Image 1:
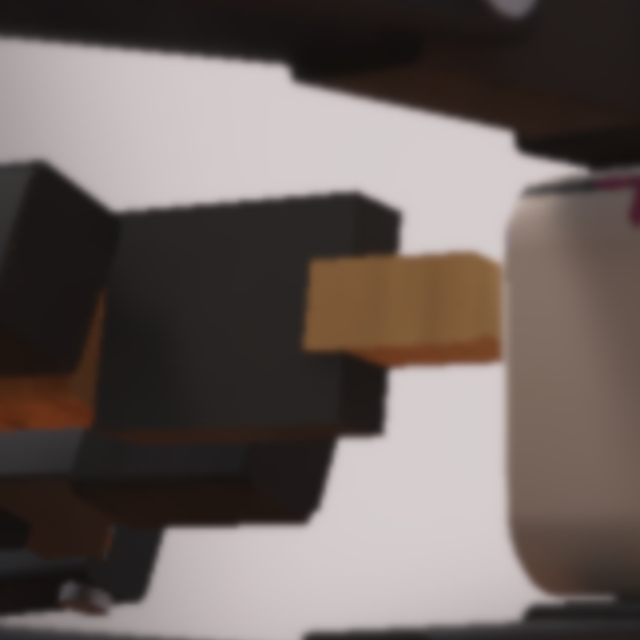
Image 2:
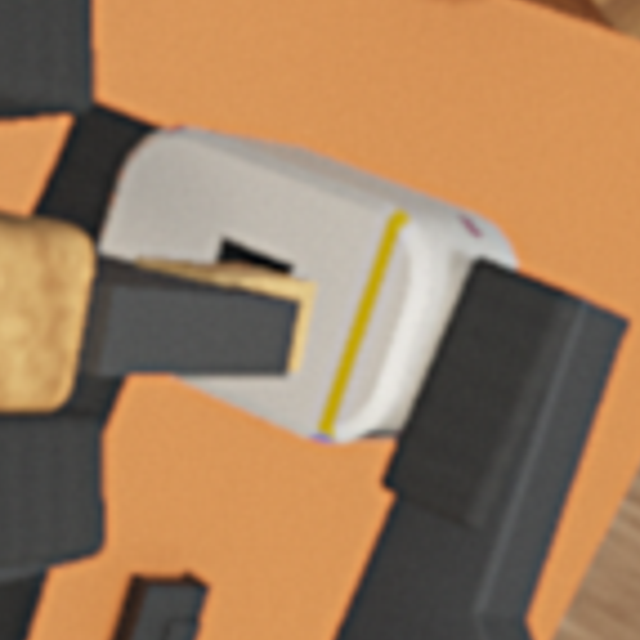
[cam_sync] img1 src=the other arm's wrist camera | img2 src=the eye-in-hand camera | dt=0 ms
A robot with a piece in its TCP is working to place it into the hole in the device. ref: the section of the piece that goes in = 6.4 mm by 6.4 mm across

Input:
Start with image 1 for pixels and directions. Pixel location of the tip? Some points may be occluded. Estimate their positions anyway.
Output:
(511, 306)
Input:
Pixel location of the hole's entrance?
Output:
(566, 388)
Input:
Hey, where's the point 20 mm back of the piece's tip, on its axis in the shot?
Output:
(280, 320)
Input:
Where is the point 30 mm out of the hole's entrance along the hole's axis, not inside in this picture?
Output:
(219, 403)
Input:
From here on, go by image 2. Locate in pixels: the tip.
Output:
(278, 318)
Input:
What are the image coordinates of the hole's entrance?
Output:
(244, 292)
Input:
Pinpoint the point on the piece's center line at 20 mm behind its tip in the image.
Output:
(124, 309)
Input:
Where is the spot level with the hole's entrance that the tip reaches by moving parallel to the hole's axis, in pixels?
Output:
(307, 320)
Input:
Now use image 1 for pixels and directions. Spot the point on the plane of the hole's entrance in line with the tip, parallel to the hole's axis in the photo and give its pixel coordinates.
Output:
(564, 303)
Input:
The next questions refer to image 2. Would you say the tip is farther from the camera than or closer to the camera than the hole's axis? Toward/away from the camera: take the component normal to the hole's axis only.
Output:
closer
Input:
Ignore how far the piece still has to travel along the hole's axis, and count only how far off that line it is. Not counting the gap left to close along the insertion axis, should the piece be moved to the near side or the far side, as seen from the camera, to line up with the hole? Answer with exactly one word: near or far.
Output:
far
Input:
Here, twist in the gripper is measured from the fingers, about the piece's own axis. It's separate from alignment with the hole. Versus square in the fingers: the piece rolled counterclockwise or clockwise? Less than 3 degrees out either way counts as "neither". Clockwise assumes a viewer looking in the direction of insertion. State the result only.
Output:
clockwise
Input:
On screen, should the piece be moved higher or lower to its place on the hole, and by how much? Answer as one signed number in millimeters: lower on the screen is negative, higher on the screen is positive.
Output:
+2 mm
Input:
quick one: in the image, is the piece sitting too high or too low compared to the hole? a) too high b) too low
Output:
b
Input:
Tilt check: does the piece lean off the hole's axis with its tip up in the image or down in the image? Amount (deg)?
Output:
0 degrees
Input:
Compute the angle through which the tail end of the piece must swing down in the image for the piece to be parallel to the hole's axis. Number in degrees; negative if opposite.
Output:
0
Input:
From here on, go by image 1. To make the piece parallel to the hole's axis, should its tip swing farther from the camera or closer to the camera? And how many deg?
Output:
0 degrees
